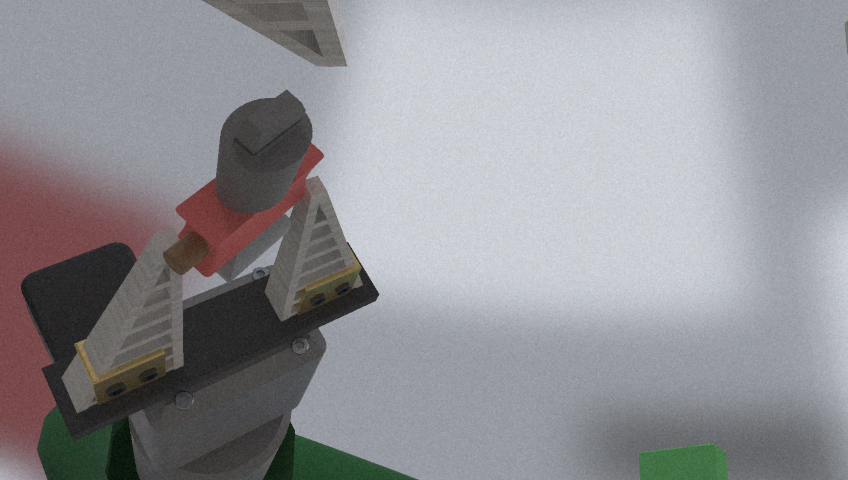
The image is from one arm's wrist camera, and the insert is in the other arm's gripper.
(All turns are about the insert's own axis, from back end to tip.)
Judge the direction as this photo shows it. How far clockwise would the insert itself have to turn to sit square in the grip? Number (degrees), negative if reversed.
20
